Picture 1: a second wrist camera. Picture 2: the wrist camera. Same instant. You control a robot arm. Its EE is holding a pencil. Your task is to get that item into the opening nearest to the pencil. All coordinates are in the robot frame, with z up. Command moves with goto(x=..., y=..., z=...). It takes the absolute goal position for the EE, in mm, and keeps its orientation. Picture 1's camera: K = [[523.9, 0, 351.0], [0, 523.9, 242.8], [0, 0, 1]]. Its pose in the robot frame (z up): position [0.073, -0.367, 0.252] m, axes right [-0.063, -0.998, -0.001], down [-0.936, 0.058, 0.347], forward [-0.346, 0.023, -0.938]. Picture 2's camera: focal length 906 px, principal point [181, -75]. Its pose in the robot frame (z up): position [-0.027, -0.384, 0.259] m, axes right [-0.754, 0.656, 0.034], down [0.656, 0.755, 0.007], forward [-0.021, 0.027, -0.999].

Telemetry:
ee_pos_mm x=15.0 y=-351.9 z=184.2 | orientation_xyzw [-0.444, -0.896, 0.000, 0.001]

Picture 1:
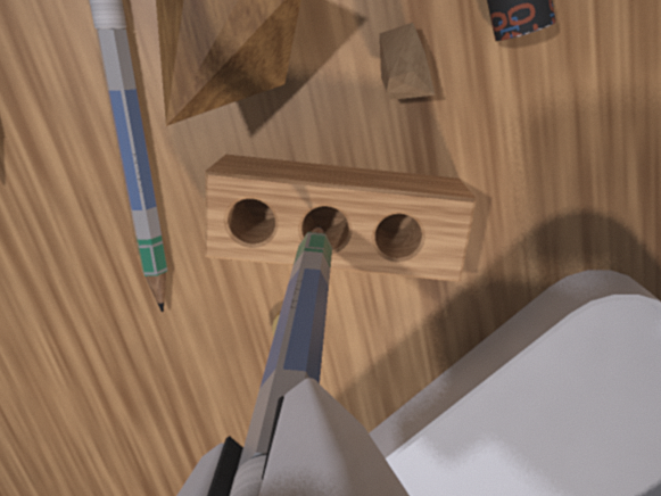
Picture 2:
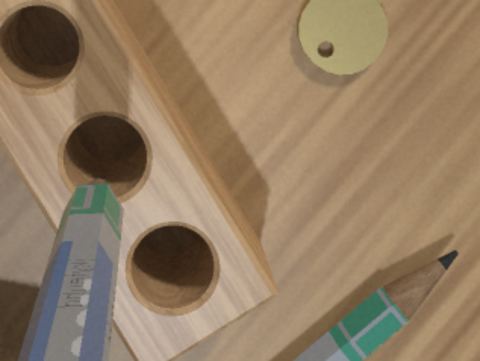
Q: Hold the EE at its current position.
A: goto(x=15.0, y=-351.9, z=184.2)

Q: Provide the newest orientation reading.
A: [-0.444, -0.896, 0.000, 0.001]

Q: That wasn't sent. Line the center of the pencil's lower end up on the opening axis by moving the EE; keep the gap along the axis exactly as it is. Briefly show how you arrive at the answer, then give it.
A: Now at x=15.0 y=-351.9 z=184.2
Move by x=-2.5 y=-1.7 z=0.0
x: 15.0 - 2.5 = 12.5
y: -351.9 - 1.7 = -353.6
z: 184.2 + 0.0 = 184.2
So: goto(x=12.5, y=-353.6, z=184.2)
